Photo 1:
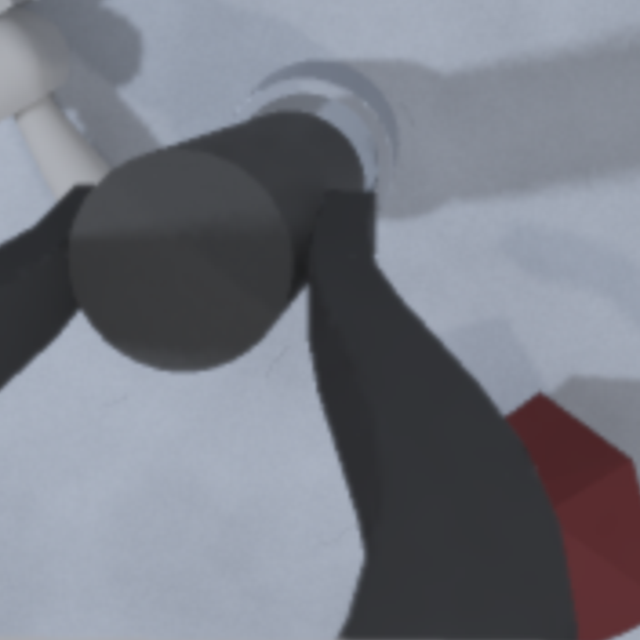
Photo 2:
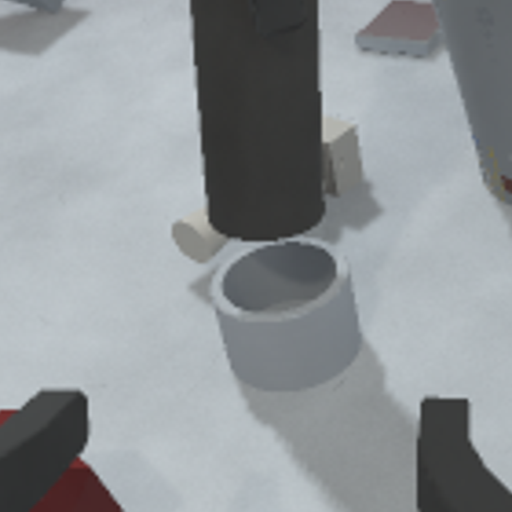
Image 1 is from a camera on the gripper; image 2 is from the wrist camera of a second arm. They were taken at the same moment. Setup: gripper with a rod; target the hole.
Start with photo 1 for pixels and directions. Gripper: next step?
Tilt the rod's rear end 2° right and 8° down in the image, pivoting on its tip. Shift the rod 0.7 mm right. Then guide it straight in.
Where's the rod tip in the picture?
(290,186)
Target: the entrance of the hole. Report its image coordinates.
(306,165)
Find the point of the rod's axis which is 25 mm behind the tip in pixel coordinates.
(260,206)
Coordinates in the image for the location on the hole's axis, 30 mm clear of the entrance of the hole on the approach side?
(282,213)
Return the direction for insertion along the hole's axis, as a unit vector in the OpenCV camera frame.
[0.00, -0.25, 0.97]
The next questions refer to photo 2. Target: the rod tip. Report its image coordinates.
(266,212)
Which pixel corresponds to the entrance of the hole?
(279,276)
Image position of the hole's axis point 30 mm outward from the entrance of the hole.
(252,151)
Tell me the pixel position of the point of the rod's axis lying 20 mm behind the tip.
(260,120)
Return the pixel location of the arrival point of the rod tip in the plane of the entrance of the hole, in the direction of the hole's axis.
(279,273)
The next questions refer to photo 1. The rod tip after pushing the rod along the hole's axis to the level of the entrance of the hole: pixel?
(301,163)
